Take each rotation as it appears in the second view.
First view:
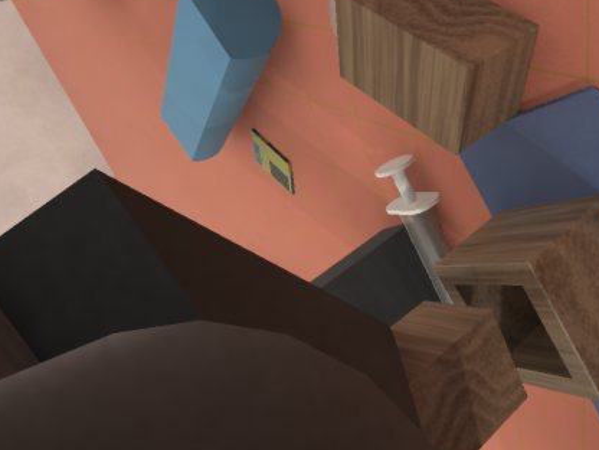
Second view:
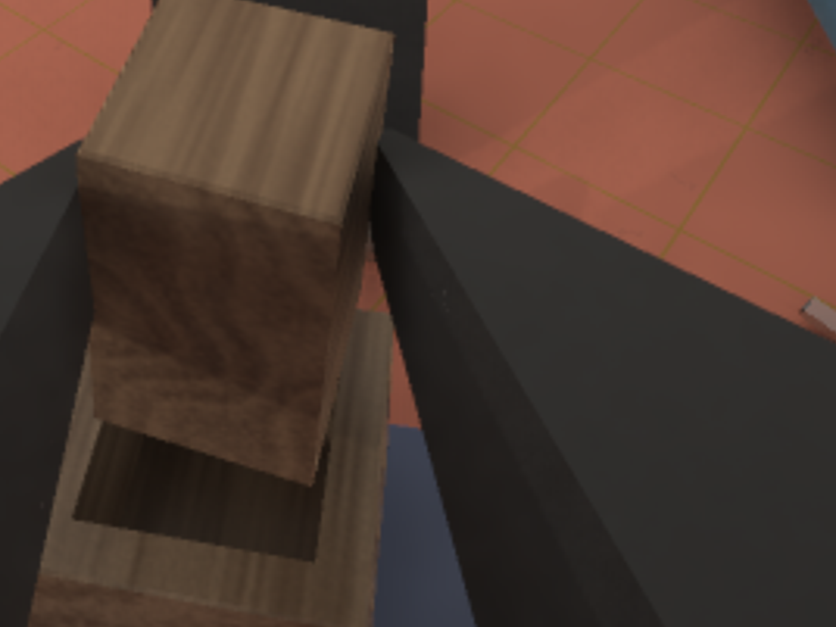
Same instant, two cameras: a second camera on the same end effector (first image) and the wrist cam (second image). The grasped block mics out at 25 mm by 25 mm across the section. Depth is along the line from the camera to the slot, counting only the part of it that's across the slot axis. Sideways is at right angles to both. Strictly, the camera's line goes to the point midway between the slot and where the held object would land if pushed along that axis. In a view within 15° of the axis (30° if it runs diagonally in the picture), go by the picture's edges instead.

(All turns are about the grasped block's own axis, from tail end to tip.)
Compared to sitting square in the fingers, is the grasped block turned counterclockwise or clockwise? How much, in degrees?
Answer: Clockwise, 18°

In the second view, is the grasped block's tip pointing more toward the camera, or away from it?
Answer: Away
